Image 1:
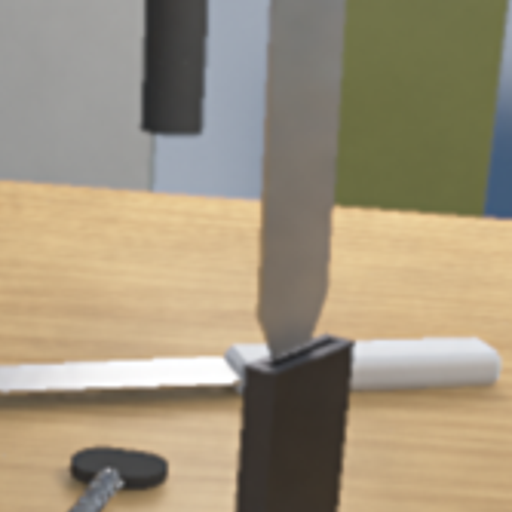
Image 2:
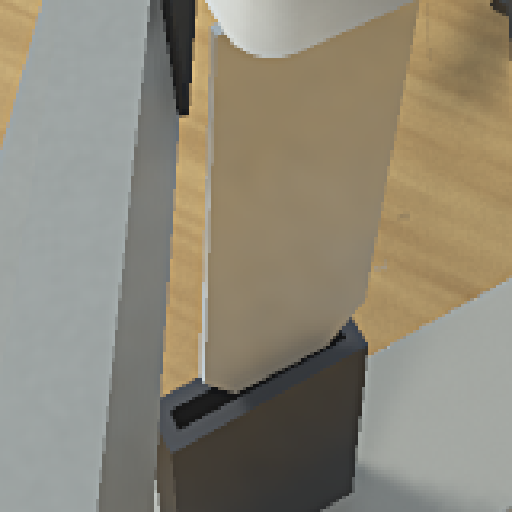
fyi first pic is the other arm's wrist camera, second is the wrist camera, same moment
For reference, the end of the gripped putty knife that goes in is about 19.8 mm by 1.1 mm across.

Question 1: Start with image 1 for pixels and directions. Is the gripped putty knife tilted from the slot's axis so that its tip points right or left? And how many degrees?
Right, 2°
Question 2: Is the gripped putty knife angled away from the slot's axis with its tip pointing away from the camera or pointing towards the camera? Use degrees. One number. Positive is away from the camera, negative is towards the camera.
1
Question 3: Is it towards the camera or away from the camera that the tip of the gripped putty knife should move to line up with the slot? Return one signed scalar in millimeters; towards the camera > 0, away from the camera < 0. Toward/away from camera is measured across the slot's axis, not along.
-1.6
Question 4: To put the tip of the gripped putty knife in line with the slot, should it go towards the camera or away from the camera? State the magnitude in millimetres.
Away, 1.6 mm
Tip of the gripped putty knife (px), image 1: (291, 349)
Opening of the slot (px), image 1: (302, 352)
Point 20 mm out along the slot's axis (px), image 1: (312, 235)
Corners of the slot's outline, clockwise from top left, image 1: (260, 364), (329, 337), (341, 340), (272, 367)
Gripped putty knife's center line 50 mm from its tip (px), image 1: (306, 45)
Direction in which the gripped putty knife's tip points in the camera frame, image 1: [-0.06, 0.95, 0.30]
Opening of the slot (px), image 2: (259, 374)
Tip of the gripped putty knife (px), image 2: (280, 367)
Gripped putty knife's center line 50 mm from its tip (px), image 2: (306, 138)
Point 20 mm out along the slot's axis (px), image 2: (258, 295)
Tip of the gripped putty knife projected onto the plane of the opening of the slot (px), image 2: (280, 370)
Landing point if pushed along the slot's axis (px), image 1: (291, 354)
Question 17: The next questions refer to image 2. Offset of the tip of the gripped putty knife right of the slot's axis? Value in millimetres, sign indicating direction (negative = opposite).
2.4
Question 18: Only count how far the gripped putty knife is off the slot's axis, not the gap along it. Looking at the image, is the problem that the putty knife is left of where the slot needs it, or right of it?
It's right of it.
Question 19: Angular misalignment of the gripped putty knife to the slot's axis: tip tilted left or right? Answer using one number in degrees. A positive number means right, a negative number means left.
-2
